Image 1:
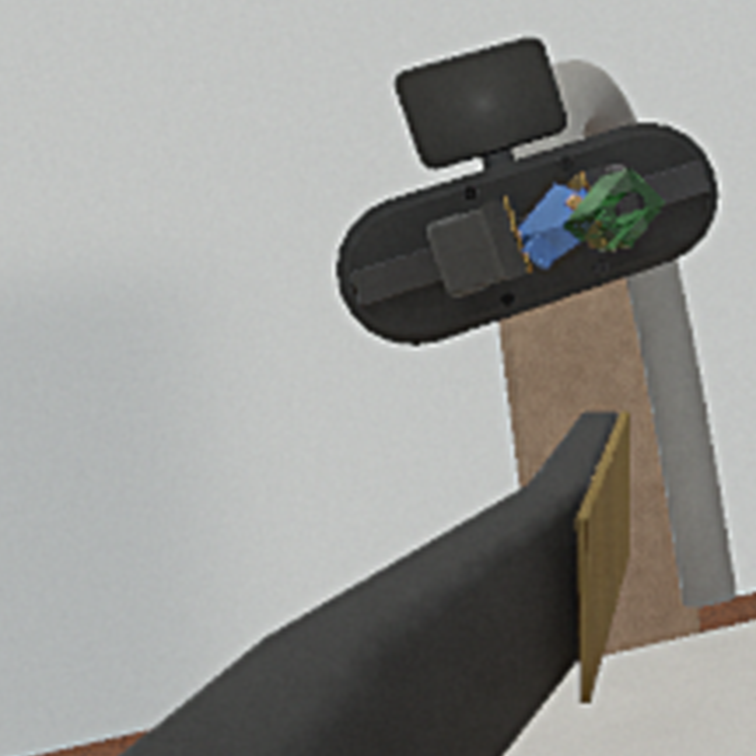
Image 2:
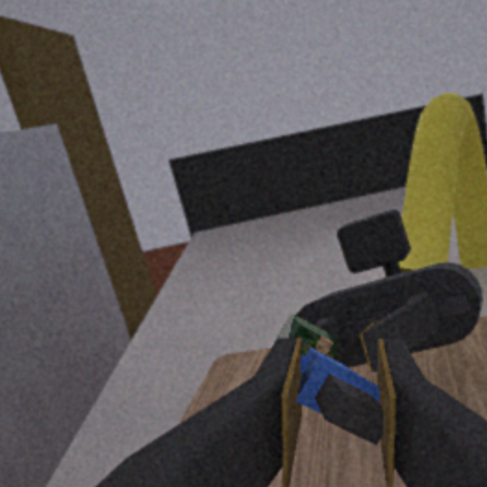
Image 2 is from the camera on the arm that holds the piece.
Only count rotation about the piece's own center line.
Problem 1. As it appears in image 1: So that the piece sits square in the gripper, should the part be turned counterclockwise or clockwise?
Clockwise
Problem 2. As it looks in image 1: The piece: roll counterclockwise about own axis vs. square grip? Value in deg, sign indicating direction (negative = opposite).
31
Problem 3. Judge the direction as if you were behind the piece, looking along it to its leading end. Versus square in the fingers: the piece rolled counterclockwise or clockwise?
Clockwise
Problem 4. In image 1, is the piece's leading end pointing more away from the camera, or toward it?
Toward
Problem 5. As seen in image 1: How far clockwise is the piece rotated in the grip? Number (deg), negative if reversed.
-31
